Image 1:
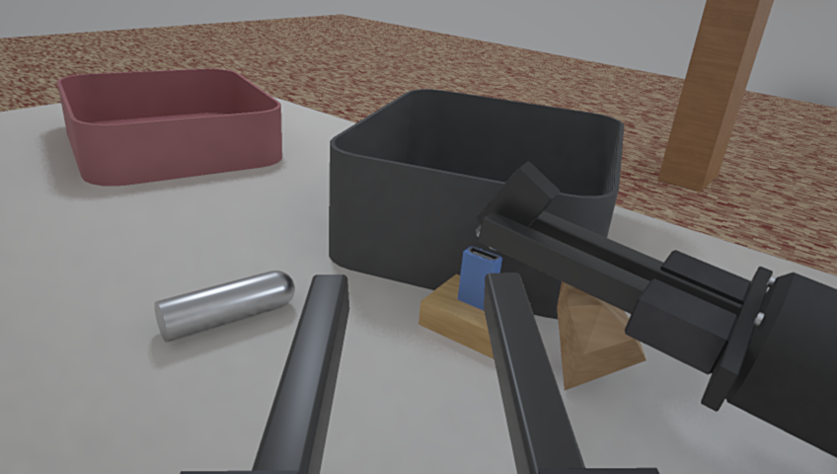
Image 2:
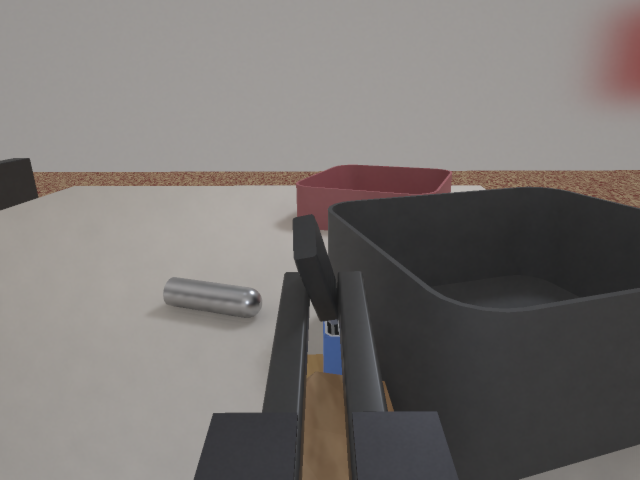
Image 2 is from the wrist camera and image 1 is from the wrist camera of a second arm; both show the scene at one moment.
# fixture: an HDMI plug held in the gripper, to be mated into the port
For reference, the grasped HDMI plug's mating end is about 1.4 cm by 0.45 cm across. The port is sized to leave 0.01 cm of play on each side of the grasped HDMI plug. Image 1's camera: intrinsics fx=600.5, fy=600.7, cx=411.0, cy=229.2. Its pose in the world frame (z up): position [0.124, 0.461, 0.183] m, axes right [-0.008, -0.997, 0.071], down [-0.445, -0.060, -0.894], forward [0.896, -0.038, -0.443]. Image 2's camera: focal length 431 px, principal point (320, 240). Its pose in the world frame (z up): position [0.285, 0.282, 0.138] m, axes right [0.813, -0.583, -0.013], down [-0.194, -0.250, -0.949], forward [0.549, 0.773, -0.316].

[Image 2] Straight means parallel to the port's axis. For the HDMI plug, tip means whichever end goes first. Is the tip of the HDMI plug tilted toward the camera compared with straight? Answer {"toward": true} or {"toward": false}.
{"toward": false}
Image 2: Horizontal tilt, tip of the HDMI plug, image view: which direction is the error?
Right
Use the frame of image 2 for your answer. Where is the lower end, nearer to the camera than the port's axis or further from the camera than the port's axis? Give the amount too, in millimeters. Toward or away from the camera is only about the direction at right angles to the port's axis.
nearer, 0.8 mm
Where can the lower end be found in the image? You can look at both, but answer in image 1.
(486, 240)
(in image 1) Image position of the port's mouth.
(482, 254)
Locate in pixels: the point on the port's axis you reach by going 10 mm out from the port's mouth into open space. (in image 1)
(485, 236)
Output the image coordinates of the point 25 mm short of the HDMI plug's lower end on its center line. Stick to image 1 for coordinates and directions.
(511, 212)
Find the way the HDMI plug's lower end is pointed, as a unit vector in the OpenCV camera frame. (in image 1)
[-0.36, 0.52, 0.77]
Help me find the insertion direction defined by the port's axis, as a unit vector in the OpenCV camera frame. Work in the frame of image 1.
[-0.07, 0.89, 0.44]
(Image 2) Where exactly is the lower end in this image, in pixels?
(332, 310)
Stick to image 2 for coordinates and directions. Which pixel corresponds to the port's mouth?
(332, 326)
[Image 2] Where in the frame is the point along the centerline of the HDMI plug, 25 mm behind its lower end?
(319, 277)
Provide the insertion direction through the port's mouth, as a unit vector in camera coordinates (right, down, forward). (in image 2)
[0.01, 0.95, 0.32]
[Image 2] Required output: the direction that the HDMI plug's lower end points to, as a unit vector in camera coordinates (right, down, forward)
[0.21, 0.63, 0.75]
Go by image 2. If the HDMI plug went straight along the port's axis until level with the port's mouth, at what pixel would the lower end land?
(332, 327)
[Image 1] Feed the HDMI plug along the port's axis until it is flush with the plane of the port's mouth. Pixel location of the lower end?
(483, 254)
